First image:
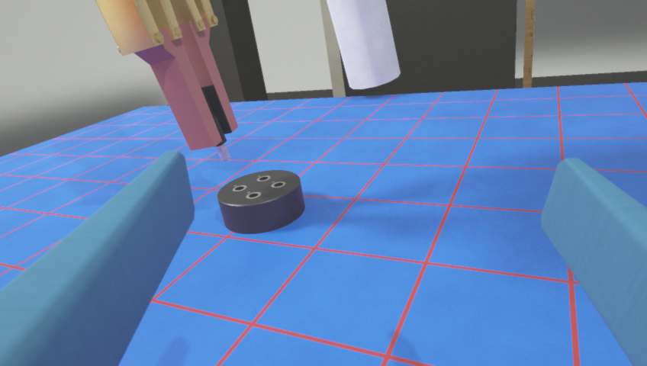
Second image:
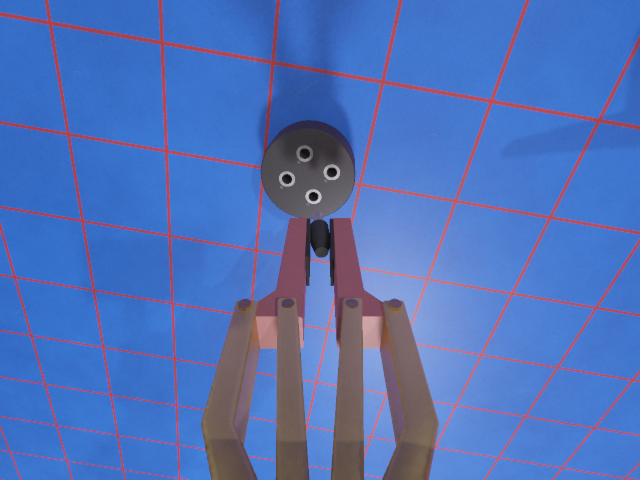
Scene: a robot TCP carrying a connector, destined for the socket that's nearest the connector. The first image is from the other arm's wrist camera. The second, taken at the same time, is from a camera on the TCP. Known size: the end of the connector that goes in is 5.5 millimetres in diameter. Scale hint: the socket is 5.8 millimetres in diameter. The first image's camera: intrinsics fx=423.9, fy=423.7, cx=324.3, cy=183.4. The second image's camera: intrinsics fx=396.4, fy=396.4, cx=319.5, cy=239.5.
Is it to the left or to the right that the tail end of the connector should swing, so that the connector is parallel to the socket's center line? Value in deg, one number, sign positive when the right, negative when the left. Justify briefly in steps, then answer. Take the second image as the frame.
Tip at [317, 215]
30 mm back along its center line: [321, 250]
If it were straight, that would be at [312, 244]
The difference has a component of 9.6 px to the right
At about 2.21 px/mm, that's 9.6 / 2.21 = 4.3 mm
Its tail end leans asin(4.3 / 30) = 8° that way, so its tip points to the left
Final answer: -8
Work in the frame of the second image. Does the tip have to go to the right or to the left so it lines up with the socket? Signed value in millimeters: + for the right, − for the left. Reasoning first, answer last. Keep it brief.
Tip at [317, 215], socket at [313, 196]
Gap along the axis ≈ 21.0 mm
Pushed straight in, it lands at [320, 199]
Its miss has a component of 7.4 px to the right
Scale that way ≈ 1.78 px/mm
Offset = 7.4 / 1.78 = 4.2 mm
Final answer: -4.2
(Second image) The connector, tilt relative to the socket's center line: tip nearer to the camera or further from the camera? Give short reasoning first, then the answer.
If it were straight, the connector would be seen about 26° from end-on
It's seen about 32° from end-on
Its tail end leans 32 - 26 = 6° further from the camera, so its tip points nearer to the camera
Final answer: Nearer
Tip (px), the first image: [226, 159]
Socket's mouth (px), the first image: [239, 188]
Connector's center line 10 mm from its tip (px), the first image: [219, 144]
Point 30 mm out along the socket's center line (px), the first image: [228, 142]
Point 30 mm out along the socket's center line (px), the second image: [308, 220]
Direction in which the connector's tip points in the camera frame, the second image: [-0.06, -0.58, 0.81]
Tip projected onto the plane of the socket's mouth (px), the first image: [234, 191]
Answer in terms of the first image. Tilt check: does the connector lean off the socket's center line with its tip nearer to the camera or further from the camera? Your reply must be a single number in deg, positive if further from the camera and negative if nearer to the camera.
3
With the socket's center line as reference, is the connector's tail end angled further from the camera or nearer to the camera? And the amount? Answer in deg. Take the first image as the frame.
Nearer, 3 degrees
